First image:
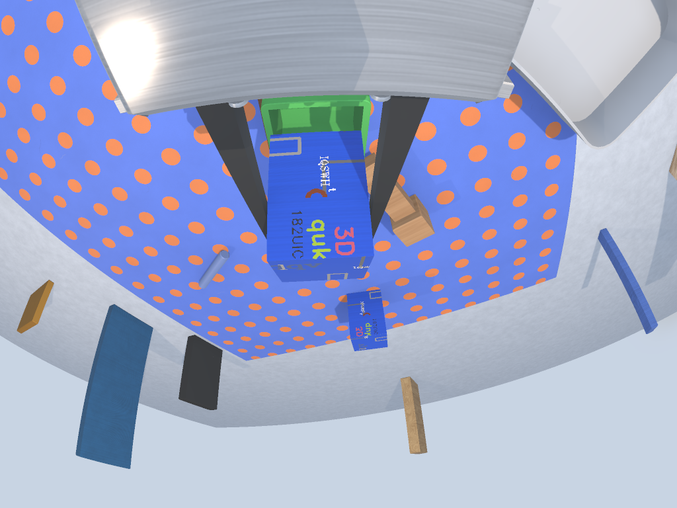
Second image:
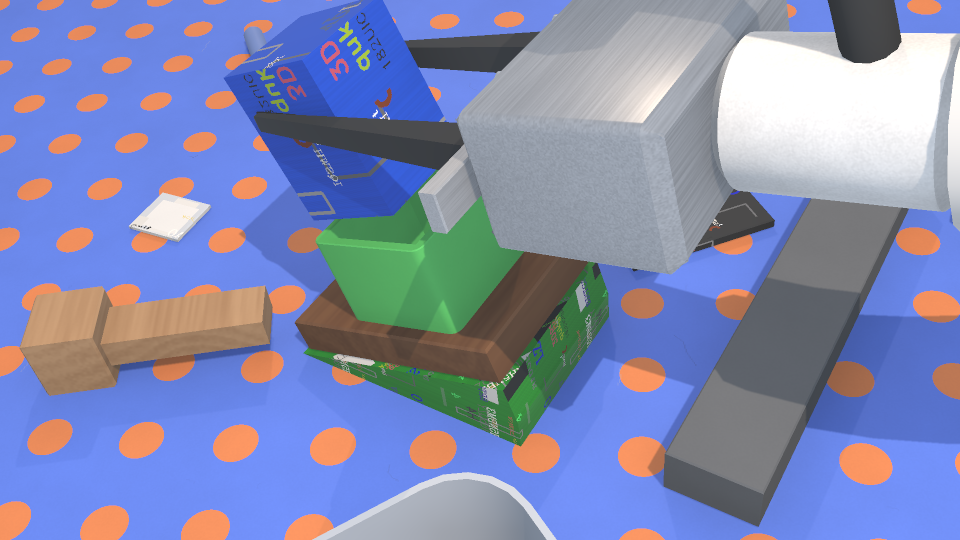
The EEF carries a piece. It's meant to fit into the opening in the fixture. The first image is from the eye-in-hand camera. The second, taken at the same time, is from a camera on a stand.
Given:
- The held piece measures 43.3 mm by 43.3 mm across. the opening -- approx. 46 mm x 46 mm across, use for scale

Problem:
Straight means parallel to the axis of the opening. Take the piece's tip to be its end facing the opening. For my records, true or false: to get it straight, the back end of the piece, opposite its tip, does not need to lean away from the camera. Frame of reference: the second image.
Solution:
True
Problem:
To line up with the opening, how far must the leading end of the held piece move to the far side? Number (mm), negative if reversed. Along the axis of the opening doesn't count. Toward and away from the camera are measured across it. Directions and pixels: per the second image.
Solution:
-3.9
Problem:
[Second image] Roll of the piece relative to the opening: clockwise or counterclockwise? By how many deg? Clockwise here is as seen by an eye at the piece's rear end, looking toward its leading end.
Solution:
0 deg
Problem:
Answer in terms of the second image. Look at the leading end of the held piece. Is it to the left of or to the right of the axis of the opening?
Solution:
left
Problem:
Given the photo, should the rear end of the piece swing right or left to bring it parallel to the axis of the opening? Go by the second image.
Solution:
right
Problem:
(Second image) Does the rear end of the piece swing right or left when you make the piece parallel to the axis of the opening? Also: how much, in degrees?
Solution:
right, 4 deg
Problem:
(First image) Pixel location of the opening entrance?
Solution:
(317, 138)
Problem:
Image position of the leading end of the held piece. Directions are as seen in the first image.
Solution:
(317, 156)
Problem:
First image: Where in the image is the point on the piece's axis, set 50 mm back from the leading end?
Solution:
(320, 246)
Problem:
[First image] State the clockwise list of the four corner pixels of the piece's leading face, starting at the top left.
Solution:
(270, 134), (361, 130), (355, 174), (281, 178)
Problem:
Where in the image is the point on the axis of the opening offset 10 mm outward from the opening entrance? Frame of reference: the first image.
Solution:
(317, 152)
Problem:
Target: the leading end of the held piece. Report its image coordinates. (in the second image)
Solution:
(386, 183)
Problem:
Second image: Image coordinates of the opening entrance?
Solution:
(403, 202)
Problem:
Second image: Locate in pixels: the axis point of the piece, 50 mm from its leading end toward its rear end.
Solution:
(318, 66)
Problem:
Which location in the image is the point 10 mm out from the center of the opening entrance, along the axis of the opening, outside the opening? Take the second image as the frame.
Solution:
(393, 180)
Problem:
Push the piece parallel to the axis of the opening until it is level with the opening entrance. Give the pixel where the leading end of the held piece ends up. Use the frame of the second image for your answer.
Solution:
(395, 201)
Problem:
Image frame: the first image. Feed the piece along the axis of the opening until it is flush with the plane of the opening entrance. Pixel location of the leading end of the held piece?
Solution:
(316, 144)
